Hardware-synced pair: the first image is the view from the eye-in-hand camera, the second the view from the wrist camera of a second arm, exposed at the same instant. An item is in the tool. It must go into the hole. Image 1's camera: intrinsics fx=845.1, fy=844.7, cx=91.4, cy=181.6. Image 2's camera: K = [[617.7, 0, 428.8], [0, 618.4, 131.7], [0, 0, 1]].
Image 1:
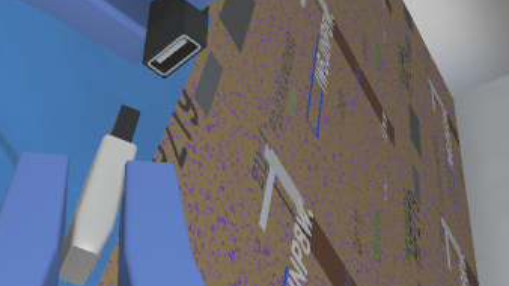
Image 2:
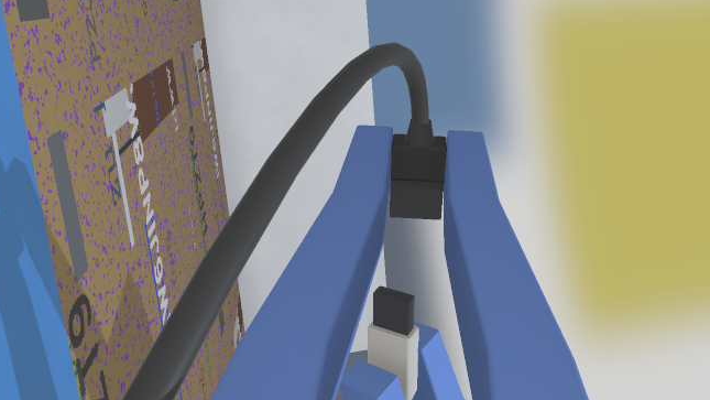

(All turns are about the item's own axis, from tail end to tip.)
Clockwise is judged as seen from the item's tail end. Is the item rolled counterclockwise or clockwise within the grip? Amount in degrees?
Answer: 13.6° clockwise
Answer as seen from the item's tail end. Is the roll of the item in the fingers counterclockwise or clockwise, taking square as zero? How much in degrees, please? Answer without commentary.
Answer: 13.6° clockwise
